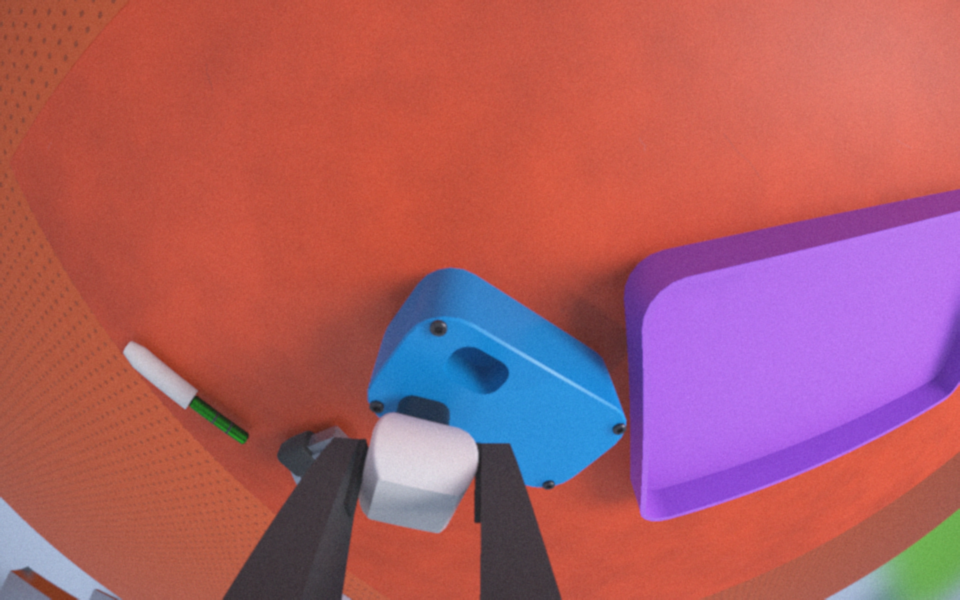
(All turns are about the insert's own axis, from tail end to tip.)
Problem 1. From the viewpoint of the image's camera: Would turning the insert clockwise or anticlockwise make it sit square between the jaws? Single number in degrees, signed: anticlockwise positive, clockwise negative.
19

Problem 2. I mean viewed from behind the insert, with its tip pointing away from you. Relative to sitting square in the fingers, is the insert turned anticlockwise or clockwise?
clockwise

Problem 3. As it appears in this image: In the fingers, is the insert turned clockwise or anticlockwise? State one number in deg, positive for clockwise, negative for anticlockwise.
19

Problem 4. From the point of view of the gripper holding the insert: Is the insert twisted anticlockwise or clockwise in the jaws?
clockwise
